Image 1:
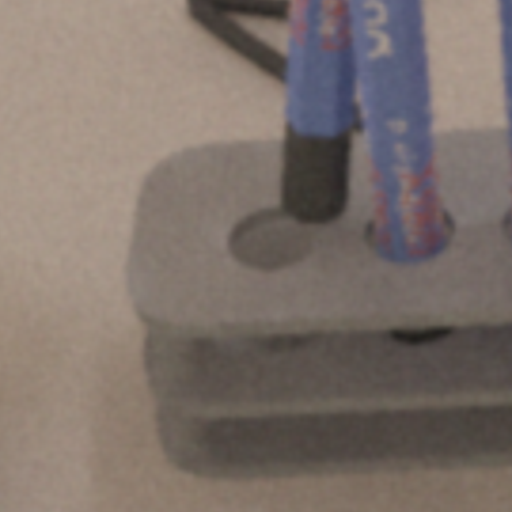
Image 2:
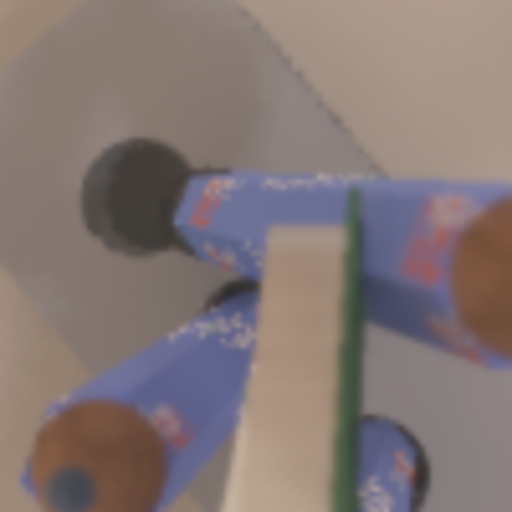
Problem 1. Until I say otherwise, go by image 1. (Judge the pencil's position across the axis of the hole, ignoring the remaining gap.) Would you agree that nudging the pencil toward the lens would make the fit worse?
No

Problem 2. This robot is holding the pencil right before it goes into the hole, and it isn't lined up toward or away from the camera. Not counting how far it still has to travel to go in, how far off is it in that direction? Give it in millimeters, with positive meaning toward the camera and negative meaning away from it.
-3 mm

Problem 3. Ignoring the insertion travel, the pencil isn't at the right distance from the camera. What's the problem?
It's too far from the camera.

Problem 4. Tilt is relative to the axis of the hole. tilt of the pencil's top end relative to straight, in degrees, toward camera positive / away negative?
-8°

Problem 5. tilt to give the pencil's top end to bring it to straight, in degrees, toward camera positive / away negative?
+8°

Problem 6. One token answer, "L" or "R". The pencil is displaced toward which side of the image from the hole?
R

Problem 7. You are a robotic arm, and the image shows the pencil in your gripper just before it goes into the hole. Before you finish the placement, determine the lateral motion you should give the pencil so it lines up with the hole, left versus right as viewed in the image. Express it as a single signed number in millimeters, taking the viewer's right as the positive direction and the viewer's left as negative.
-6 mm

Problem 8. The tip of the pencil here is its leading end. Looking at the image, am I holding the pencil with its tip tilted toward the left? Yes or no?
Yes

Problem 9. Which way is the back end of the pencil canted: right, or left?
It's canted right.

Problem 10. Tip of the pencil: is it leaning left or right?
Left.
